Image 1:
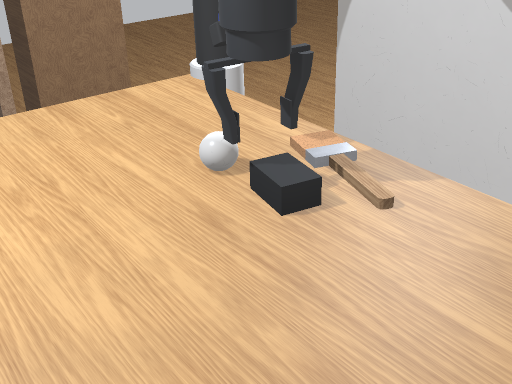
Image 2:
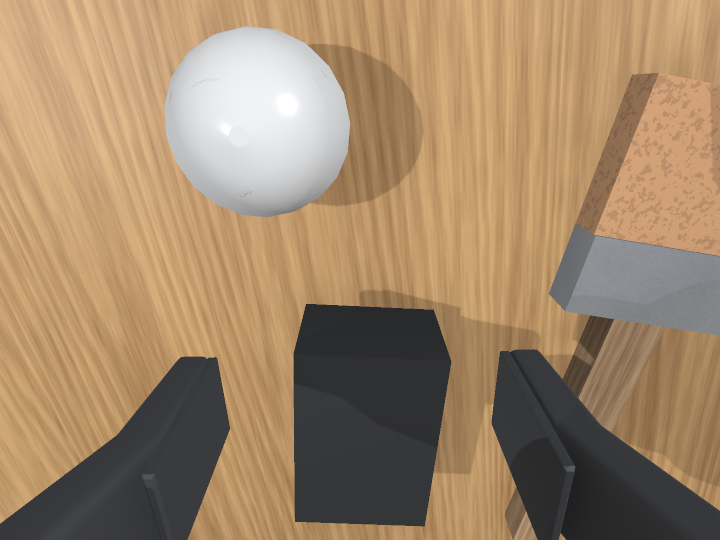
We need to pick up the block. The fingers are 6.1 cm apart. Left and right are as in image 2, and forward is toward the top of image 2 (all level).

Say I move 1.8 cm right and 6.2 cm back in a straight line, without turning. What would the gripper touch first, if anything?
Nothing
